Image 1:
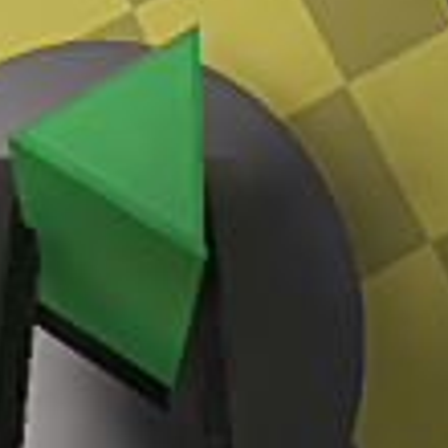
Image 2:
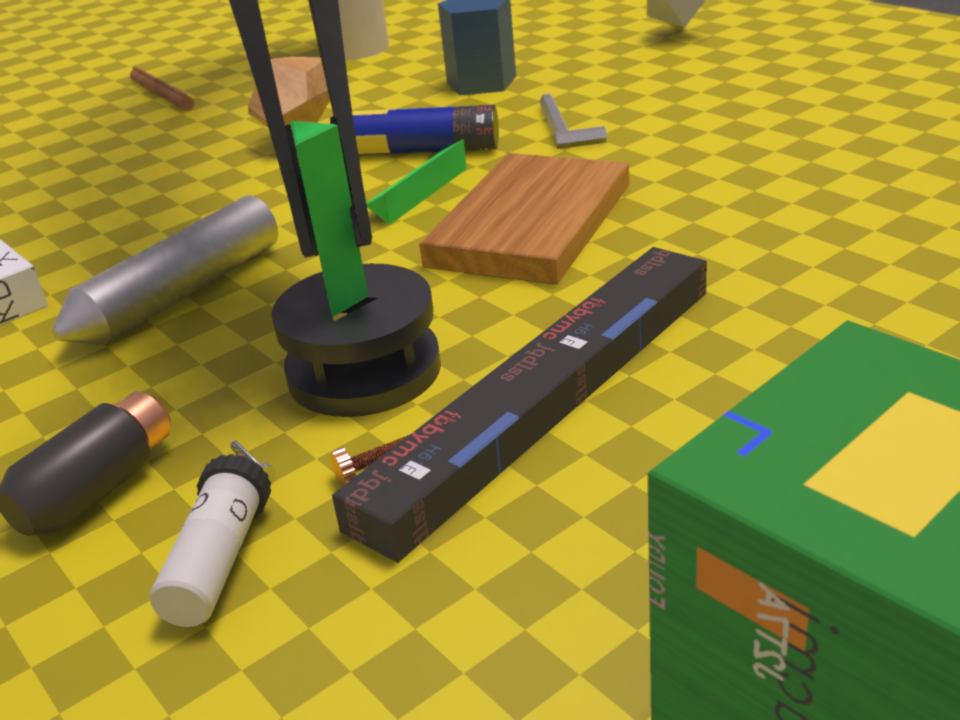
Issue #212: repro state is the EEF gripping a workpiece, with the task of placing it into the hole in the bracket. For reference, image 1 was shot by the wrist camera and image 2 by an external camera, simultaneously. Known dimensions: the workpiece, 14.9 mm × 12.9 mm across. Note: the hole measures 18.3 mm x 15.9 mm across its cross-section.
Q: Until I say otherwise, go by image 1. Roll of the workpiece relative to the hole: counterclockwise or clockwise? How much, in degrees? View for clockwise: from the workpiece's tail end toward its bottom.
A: 0 degrees
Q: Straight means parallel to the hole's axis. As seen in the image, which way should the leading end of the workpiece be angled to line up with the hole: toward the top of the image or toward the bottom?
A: top
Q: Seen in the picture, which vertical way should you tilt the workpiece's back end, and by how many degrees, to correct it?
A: Down, 7°
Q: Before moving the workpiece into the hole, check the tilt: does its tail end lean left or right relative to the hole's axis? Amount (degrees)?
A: Right, 1 degree
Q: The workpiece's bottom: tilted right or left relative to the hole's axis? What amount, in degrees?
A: Left, 1 degree
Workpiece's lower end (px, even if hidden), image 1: [127, 301]
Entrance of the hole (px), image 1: [114, 306]
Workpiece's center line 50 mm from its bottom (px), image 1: [134, 180]
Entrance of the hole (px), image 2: [346, 304]
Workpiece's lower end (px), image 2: [342, 302]
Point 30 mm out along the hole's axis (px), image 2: [331, 220]
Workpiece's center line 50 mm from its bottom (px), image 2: [315, 168]
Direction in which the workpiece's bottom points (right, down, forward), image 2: [0.08, 0.76, 0.64]
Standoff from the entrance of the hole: 0.001 m
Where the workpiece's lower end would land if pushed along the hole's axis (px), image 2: [343, 305]
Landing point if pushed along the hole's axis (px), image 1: [127, 302]
